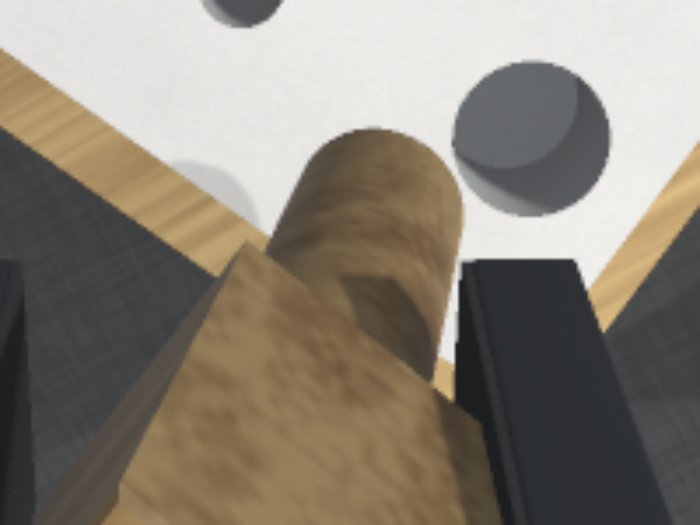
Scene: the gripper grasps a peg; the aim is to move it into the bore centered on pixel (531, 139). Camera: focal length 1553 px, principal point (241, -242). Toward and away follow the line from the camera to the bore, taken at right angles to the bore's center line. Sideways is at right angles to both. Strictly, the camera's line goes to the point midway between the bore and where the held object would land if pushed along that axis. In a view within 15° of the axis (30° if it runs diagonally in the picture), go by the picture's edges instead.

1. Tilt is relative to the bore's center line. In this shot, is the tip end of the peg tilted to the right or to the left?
It's tilted to the right.
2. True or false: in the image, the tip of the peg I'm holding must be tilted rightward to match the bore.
False
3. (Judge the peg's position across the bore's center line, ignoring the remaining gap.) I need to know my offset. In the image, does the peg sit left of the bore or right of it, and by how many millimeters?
Left of it, 17.2 mm
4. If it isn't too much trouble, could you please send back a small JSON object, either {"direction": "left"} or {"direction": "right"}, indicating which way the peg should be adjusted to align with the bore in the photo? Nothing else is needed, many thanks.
{"direction": "right"}
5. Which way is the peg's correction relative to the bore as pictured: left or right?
Right
